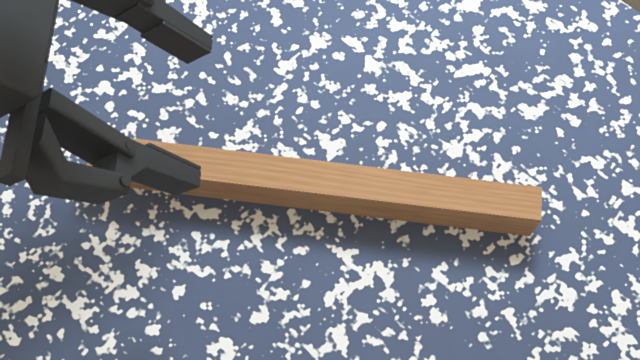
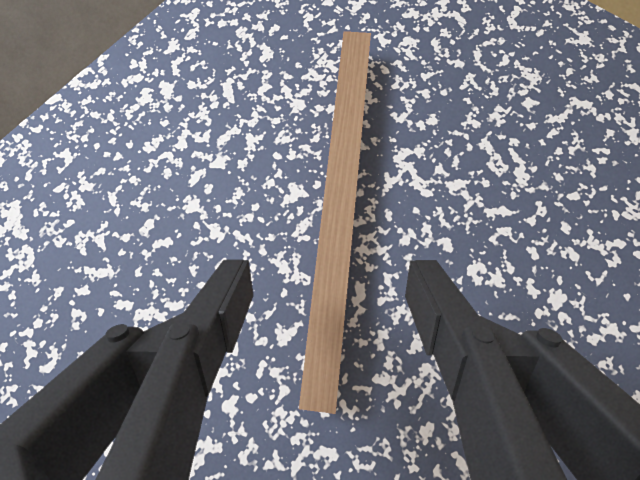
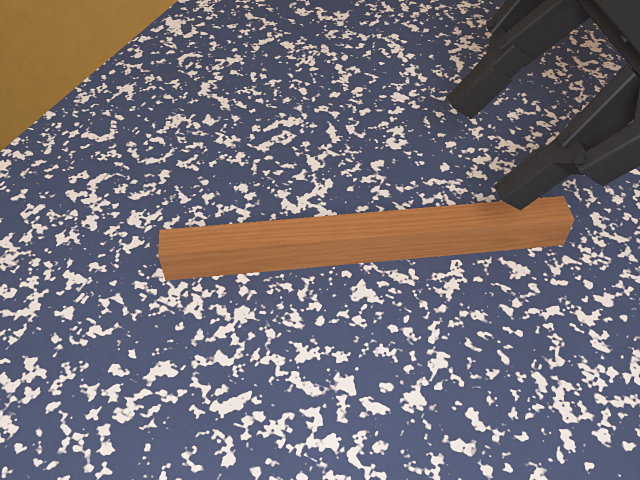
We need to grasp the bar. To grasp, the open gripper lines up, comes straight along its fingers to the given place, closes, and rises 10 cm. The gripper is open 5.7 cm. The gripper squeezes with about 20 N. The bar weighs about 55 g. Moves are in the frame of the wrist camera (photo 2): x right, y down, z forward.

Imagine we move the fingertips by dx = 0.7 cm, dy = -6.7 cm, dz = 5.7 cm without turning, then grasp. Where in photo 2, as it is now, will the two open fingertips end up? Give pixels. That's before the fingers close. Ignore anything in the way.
(287, 145) and (390, 144)

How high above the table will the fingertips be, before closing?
3.3 cm

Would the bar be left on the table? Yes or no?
Yes
